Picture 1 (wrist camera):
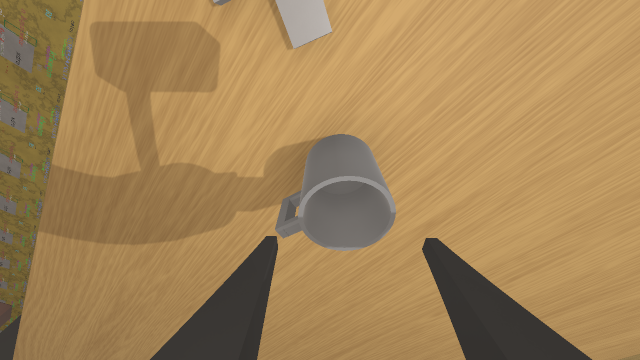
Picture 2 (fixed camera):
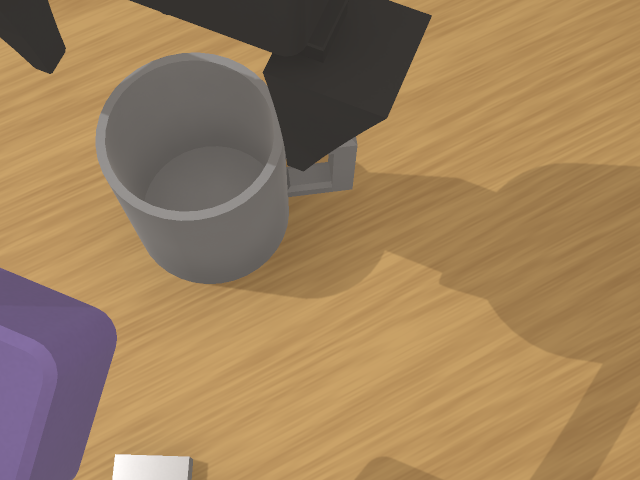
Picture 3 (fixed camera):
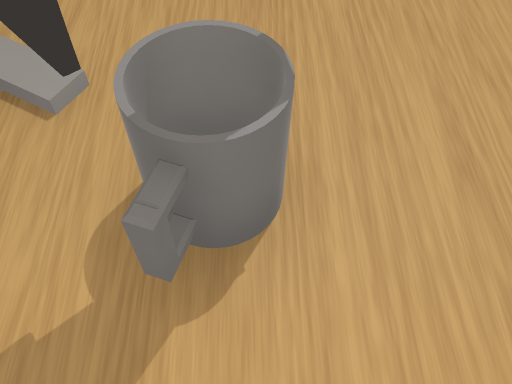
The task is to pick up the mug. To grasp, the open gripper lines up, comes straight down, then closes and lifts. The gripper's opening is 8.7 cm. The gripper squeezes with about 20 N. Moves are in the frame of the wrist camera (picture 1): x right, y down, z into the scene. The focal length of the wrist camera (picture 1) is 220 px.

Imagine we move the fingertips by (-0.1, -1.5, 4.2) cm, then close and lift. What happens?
It's held firmly, and lifts cleanly.
